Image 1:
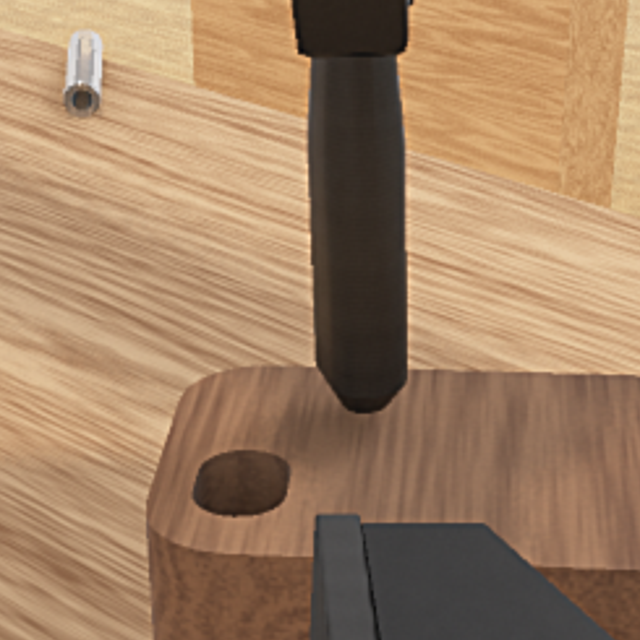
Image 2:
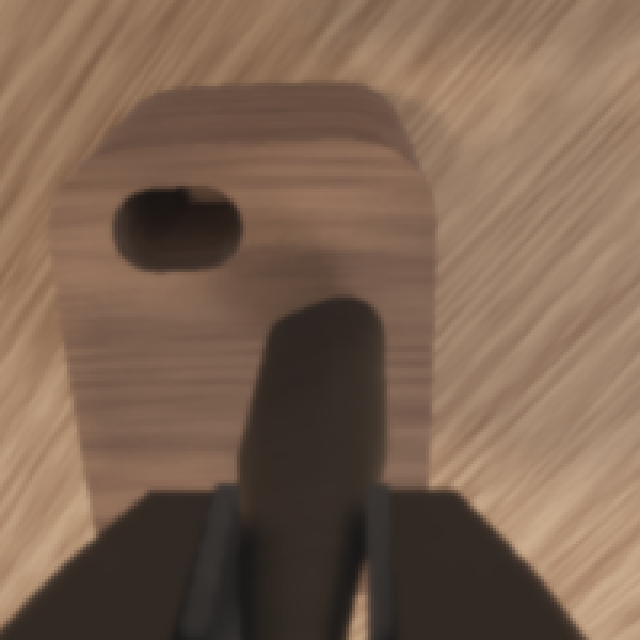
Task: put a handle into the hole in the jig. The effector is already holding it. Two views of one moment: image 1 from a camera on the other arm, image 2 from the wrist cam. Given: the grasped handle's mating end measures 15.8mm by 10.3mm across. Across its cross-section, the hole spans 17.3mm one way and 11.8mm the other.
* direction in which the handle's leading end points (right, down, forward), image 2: [0.00, -0.56, 0.83]
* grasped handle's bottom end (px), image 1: [361, 396]
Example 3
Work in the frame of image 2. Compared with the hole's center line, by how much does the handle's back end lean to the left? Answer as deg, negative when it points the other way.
3
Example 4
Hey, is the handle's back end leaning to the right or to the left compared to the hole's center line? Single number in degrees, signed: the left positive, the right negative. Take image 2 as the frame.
3
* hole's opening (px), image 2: [176, 229]
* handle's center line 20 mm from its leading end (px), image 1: [358, 257]
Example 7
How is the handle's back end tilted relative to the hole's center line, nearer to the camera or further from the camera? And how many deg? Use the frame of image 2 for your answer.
1° nearer
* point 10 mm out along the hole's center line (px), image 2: [166, 253]
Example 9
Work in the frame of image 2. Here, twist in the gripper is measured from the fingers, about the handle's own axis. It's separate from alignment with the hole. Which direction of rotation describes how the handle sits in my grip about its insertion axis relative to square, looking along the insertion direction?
Counterclockwise
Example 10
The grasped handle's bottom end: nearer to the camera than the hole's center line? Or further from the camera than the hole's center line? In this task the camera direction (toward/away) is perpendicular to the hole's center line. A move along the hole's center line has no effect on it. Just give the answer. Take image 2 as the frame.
further
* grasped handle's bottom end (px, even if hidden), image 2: [325, 329]
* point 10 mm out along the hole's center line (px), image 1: [240, 411]
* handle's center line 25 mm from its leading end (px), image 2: [316, 411]
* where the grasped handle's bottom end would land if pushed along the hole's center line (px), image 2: [325, 320]
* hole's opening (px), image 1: [241, 482]
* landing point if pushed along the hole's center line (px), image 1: [361, 416]
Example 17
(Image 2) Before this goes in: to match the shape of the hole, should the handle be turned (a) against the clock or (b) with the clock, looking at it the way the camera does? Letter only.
b
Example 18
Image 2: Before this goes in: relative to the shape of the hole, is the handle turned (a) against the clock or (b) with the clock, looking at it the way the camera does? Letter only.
a
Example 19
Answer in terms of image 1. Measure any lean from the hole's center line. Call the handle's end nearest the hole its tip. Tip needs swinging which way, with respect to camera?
Toward the camera.
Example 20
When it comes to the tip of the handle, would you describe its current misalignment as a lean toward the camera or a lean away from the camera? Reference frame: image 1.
Away
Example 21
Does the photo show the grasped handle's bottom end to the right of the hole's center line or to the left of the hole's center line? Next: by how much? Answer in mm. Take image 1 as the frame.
15 mm right
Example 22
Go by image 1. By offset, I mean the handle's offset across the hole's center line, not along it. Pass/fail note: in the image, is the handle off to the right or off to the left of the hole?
Off to the right
